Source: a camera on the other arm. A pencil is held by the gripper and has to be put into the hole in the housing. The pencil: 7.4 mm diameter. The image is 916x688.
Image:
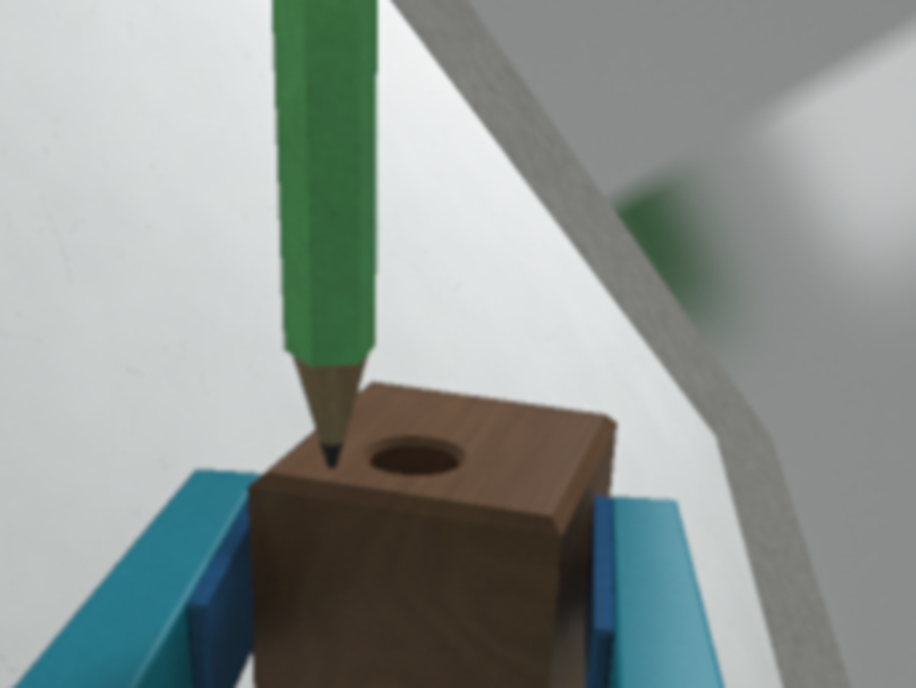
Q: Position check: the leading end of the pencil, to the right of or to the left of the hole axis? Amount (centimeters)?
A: left, 0.72 cm
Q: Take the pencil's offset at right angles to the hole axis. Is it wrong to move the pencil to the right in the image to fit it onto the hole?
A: No
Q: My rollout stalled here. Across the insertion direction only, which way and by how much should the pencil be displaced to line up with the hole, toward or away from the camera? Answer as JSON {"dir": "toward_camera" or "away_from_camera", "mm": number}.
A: {"dir": "away_from_camera", "mm": 6.2}
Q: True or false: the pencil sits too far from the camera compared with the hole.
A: False
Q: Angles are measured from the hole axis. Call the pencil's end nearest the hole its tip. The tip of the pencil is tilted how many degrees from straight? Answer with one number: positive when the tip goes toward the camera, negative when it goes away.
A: -7°
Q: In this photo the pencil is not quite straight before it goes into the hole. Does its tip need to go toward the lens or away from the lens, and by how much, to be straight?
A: Toward the lens, 7°
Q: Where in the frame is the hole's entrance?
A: (414, 455)
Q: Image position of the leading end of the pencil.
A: (332, 467)
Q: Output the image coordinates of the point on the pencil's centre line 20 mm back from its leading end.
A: (328, 244)
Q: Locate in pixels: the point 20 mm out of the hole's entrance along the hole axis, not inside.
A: (420, 239)
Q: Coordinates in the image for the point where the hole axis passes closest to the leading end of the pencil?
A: (415, 441)
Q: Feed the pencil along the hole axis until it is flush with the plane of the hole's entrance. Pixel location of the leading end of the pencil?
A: (332, 481)
